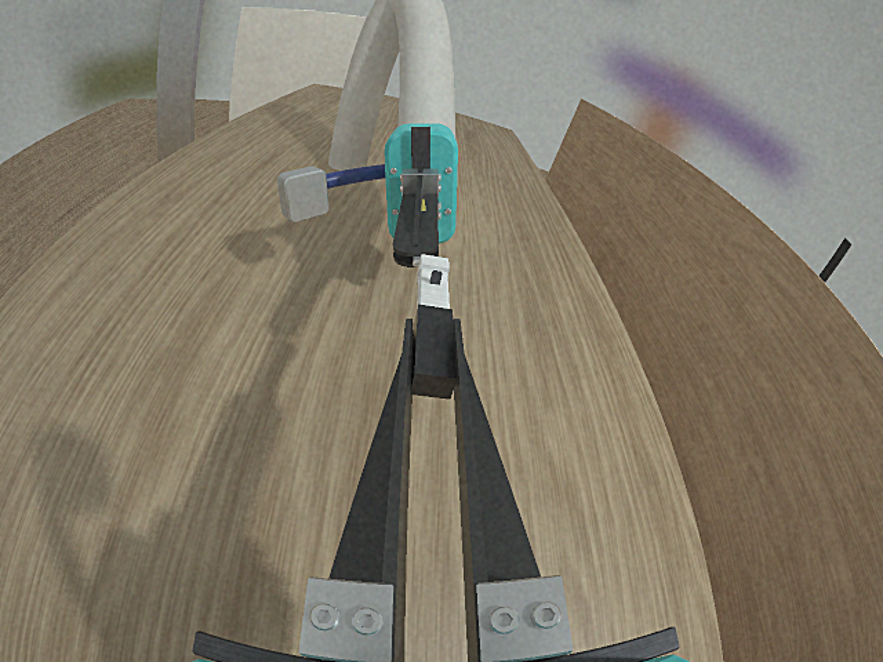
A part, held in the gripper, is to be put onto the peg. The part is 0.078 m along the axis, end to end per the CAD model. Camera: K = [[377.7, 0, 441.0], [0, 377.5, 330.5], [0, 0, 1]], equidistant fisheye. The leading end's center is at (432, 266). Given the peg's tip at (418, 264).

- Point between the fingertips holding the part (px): (433, 332)
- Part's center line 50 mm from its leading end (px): (432, 331)
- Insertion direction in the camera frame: [-0.02, -0.62, 0.78]
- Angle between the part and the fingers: 1°
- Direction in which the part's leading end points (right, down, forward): [-0.02, -0.63, 0.78]
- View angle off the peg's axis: 28°
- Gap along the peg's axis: 2.0 mm
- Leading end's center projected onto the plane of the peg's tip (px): (432, 264)

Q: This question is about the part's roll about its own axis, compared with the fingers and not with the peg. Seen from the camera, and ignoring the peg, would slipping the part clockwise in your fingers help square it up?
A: No

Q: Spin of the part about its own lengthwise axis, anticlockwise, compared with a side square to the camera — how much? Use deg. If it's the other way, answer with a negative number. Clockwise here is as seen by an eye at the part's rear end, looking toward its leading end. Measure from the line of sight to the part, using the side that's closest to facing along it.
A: -11

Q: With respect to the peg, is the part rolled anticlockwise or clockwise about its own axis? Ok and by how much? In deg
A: Clockwise, 11°
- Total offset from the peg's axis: 7.0 mm
